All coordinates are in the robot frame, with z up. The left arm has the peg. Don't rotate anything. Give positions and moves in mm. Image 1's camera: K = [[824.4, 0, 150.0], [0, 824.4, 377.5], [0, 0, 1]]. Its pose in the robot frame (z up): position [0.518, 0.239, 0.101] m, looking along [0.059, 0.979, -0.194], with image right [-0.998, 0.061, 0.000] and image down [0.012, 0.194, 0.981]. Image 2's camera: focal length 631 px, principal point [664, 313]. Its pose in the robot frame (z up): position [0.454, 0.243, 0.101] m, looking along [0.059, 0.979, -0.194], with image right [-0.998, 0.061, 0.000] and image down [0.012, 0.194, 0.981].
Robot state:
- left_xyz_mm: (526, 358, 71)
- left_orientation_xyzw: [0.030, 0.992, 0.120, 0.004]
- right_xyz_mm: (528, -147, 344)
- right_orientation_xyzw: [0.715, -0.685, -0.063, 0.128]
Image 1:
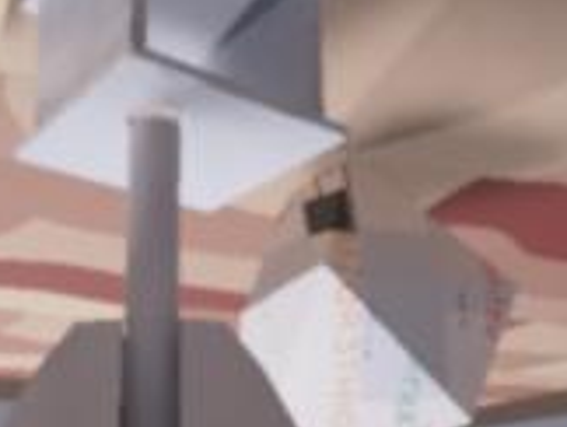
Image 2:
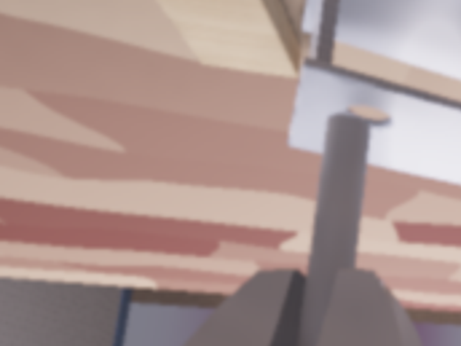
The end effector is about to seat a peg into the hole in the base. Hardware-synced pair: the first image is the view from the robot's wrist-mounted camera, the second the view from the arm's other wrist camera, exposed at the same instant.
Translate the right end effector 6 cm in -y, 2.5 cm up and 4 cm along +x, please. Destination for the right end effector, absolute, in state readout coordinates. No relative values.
(568, -207, 369)
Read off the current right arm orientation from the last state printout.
[0.715, -0.685, -0.063, 0.128]
